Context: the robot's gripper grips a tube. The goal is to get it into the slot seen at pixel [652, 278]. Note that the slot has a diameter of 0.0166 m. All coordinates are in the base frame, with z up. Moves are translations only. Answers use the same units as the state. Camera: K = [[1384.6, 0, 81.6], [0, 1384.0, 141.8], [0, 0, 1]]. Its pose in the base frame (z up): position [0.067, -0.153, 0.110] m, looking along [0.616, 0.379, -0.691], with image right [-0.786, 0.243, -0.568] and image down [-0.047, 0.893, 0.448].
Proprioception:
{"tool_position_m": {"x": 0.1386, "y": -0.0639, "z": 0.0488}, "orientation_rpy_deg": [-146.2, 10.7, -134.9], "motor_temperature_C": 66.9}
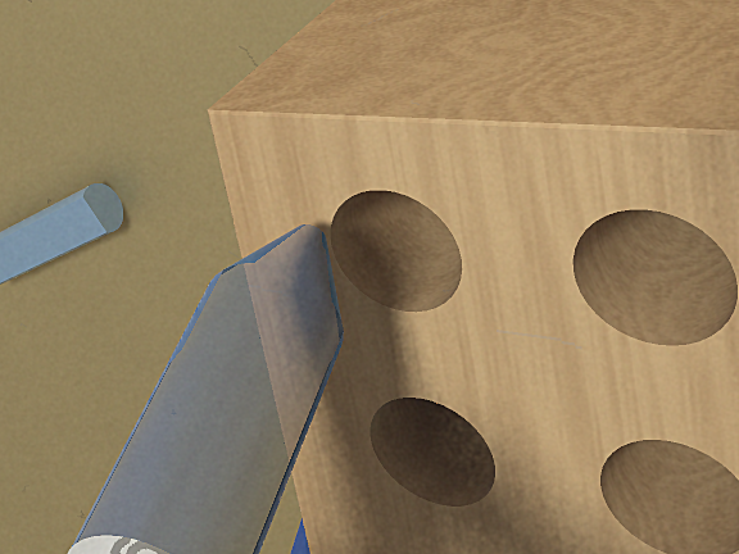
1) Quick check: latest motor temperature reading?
66.9 C
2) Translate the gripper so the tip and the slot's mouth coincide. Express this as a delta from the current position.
{"x": -0.0378, "y": 0.0035, "z": -0.0043}
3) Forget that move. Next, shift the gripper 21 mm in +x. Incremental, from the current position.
{"x": 0.0210, "y": 0.0000, "z": 0.0000}
